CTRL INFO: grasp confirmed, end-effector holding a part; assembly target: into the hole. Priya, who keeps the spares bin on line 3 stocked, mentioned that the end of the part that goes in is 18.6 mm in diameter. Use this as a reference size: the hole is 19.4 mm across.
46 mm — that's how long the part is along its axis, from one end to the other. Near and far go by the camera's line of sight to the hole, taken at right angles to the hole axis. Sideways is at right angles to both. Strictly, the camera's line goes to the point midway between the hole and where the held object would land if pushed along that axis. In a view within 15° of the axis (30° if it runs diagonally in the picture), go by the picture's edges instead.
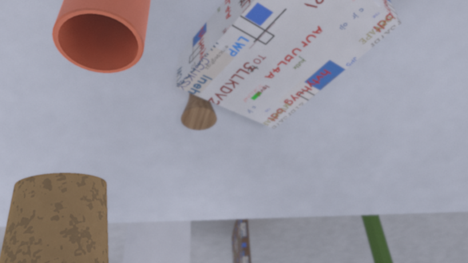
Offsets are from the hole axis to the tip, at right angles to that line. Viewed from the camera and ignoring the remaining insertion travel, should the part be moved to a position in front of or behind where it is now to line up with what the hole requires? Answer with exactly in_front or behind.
in_front

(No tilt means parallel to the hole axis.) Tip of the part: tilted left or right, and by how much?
Left by 8°

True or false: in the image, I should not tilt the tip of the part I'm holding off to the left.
True

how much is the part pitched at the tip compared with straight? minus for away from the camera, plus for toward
+13°
